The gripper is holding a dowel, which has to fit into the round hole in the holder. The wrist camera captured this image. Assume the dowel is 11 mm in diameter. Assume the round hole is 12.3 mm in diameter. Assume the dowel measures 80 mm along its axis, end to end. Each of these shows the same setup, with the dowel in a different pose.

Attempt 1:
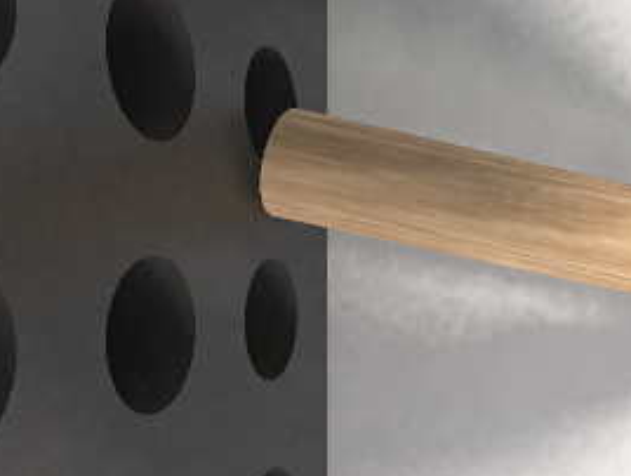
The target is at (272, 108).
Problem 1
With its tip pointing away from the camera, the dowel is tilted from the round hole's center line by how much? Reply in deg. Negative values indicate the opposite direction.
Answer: 0
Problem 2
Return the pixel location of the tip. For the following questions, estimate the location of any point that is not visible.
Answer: (286, 162)

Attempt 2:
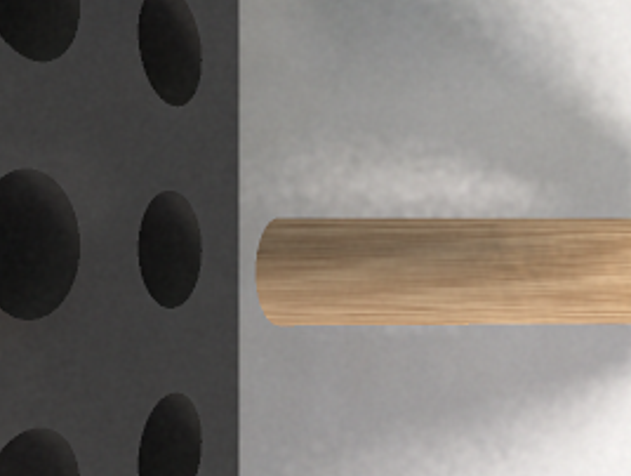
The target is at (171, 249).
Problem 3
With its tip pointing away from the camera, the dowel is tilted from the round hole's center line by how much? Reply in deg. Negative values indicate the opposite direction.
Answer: 1
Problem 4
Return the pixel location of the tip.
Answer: (280, 271)

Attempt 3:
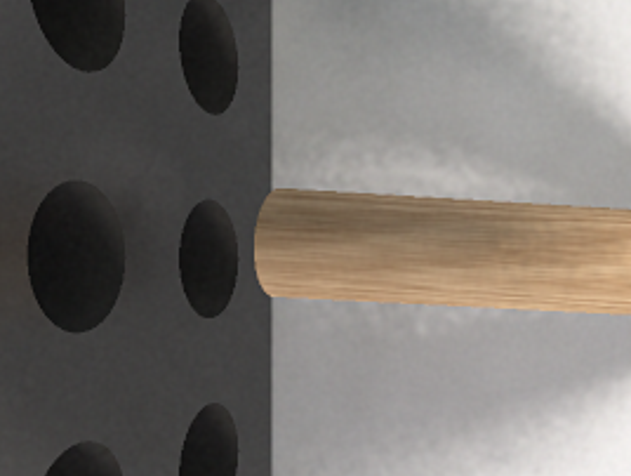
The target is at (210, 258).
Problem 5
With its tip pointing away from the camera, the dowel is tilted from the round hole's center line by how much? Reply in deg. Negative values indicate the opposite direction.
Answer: 0
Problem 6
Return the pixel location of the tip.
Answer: (278, 242)

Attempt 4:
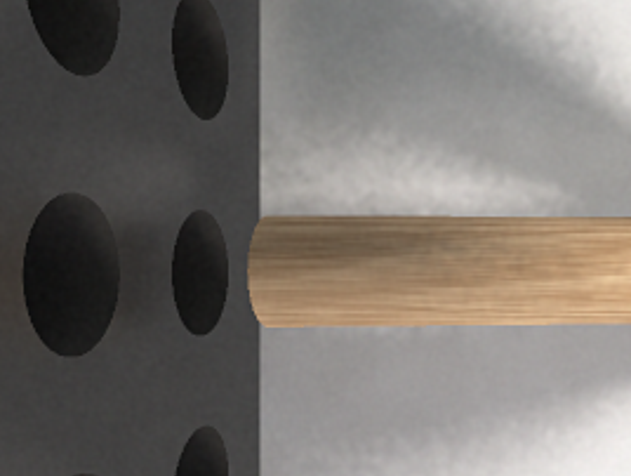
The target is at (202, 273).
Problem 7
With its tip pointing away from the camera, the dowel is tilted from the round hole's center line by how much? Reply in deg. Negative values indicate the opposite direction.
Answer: 0
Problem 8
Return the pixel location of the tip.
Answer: (269, 271)

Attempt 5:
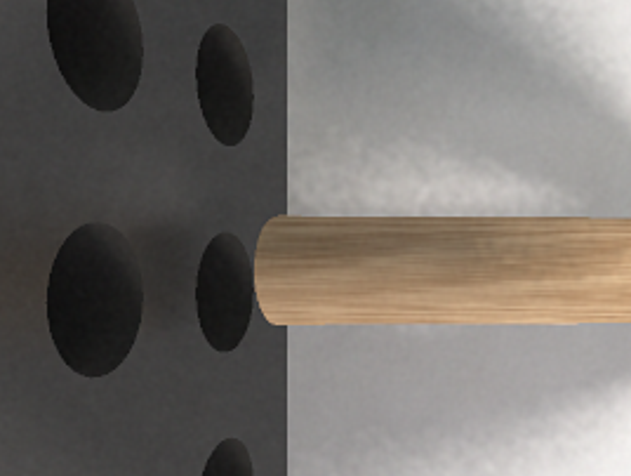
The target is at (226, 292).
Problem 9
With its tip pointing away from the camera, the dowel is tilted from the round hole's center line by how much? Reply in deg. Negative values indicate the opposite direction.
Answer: 0
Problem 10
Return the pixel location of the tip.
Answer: (278, 270)

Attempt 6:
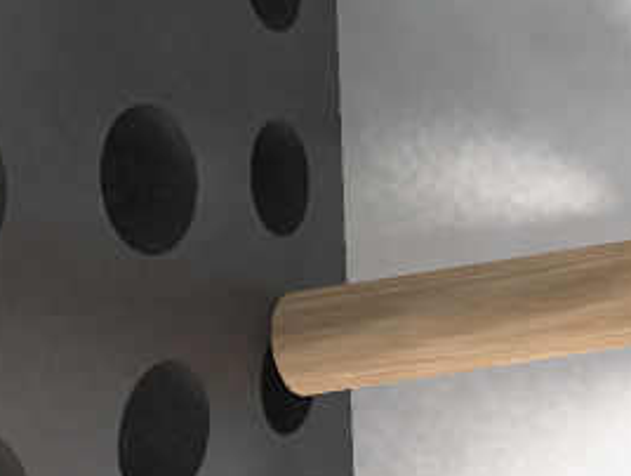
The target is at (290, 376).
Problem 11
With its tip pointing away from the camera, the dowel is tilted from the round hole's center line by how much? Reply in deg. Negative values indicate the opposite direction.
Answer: 2
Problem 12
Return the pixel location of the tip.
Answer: (299, 343)

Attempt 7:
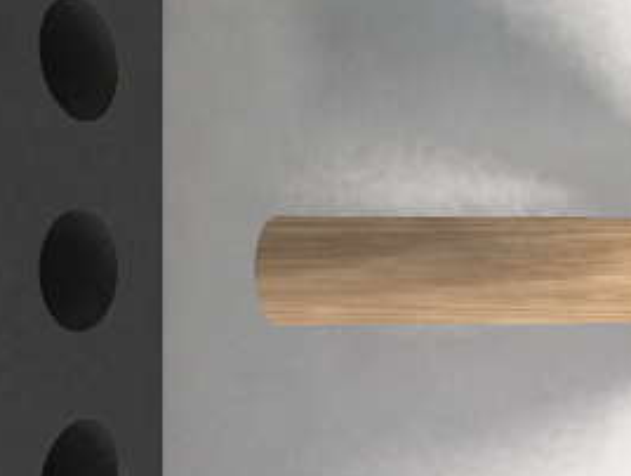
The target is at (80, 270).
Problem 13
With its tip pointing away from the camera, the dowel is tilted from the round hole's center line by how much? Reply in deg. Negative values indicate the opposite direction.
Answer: 0
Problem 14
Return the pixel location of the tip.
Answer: (278, 270)

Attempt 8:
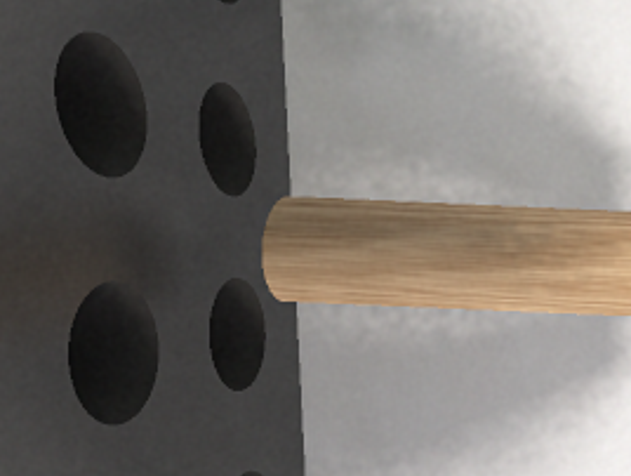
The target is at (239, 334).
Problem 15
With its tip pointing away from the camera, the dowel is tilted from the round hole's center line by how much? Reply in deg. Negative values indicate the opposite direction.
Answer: 2
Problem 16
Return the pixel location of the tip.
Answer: (288, 248)
